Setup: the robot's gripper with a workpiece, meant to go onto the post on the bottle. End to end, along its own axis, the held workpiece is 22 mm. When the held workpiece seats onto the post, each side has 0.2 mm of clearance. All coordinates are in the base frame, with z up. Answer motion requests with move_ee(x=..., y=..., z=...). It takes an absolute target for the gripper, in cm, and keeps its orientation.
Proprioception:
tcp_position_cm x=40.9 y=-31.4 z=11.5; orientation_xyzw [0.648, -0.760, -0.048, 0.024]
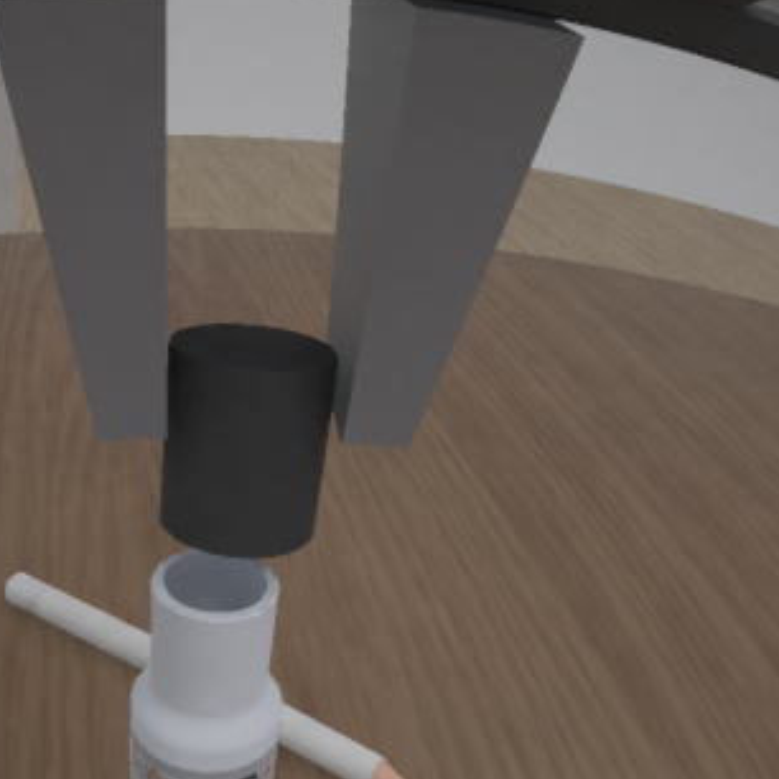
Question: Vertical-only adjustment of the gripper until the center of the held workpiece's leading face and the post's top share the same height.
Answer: move_ee(x=40.9, y=-31.4, z=10.9)
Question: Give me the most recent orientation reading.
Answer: [0.648, -0.760, -0.048, 0.024]
